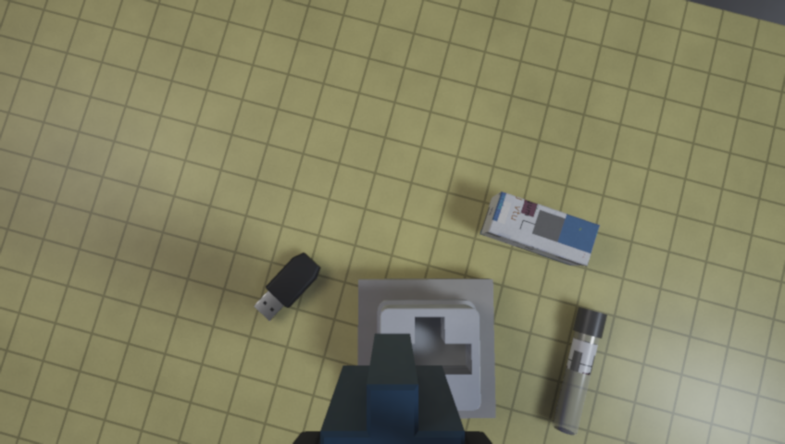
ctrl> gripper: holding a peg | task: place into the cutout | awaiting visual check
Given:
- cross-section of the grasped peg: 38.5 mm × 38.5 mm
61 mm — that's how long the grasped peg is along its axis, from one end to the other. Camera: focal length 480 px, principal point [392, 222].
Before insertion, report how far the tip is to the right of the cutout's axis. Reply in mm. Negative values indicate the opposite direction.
-17.5

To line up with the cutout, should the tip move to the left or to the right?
right

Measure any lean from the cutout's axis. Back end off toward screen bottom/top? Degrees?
Toward screen bottom, 5°

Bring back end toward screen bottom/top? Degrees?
Toward screen top, 5°

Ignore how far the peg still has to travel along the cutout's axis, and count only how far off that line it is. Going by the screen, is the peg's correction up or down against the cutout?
The correction is up on the screen.

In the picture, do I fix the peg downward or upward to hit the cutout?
Fix it upward in the picture.
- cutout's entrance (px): [430, 359]
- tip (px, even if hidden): [392, 381]
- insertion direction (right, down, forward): [0.00, 0.08, 1.00]
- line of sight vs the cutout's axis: 12°
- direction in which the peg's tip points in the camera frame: [0.00, 0.00, 1.00]

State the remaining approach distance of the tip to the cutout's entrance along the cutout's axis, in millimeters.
Can't tell exactly when looking along the axis: about 20 to 44 mm. A look from the side would settle it.
